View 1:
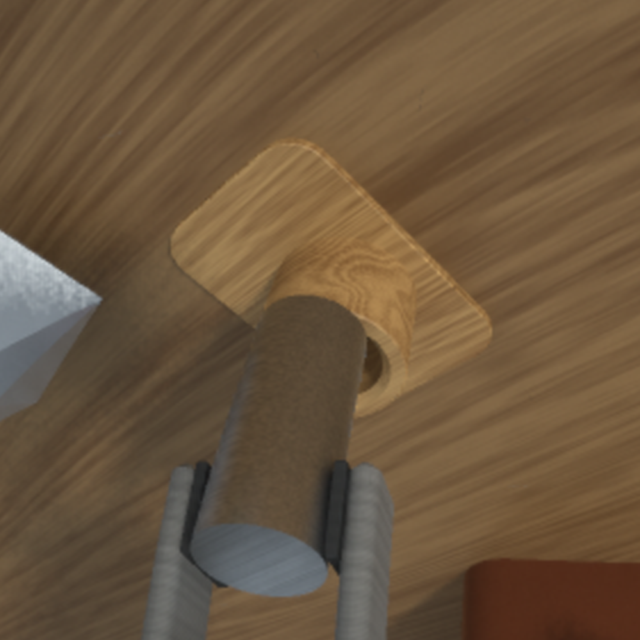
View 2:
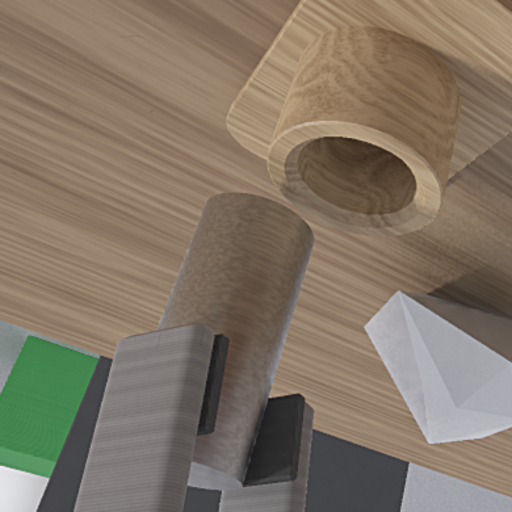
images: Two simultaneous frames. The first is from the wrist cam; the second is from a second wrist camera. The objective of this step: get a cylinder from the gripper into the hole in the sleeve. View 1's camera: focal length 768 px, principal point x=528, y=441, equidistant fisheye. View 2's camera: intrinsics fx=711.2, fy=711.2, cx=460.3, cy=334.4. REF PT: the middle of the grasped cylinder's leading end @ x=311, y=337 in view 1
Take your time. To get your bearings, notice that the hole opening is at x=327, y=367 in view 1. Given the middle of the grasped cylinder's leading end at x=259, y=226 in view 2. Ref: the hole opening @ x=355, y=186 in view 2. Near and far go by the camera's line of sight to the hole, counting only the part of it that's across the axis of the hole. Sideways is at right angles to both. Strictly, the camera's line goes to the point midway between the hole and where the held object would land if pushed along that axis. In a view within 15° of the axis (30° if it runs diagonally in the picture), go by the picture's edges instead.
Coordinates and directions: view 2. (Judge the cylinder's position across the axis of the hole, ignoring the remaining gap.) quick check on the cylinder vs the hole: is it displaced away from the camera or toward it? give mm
away from the camera, 9.8 mm

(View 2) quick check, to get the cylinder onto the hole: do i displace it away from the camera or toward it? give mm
toward the camera, 9.8 mm

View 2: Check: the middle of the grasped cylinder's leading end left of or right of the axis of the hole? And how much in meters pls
0.0151 m left

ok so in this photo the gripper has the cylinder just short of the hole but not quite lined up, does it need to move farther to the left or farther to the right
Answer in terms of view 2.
farther to the right
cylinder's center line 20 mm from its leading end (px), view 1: x=291, y=416
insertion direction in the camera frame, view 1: [-0.01, -0.78, 0.63]
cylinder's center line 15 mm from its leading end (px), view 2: x=237, y=292
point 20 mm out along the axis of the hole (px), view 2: x=331, y=272
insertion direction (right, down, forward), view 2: [0.15, -0.89, 0.44]
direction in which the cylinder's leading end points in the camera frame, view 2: [0.16, -0.89, 0.43]
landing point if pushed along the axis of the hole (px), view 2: x=272, y=187
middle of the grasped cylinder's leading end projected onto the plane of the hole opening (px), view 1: x=320, y=305

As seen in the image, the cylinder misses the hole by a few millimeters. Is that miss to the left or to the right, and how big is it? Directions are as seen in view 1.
To the left, 4.6 mm
